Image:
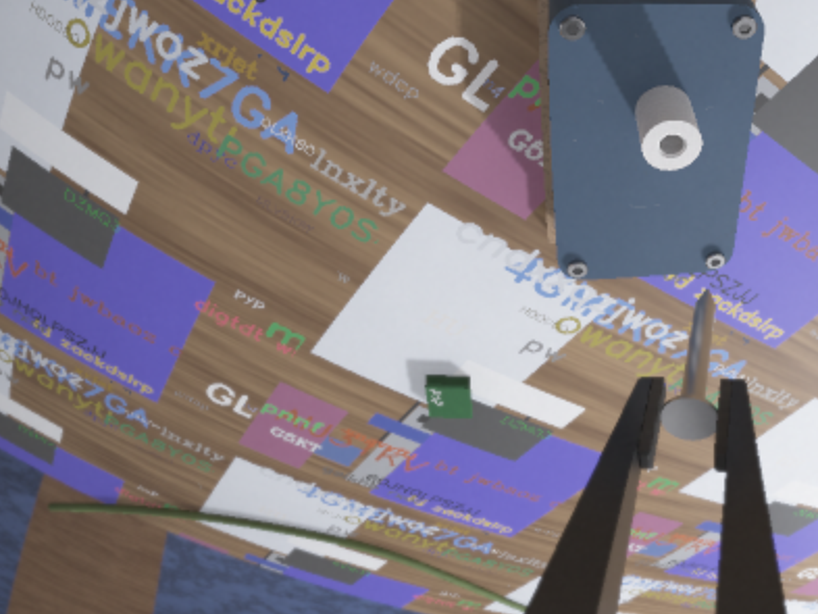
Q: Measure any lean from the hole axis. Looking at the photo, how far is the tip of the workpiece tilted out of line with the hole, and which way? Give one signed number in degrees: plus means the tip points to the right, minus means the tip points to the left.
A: 12°

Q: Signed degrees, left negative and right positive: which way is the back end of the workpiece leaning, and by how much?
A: -12°

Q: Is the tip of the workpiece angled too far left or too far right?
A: Too far right

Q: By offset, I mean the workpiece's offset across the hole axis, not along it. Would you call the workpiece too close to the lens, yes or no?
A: No

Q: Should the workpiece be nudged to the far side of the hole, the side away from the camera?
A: No

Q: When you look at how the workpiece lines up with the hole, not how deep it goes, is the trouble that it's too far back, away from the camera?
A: Yes

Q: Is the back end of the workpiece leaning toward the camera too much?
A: Yes

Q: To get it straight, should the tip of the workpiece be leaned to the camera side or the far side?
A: Lean it 17° to the camera side.
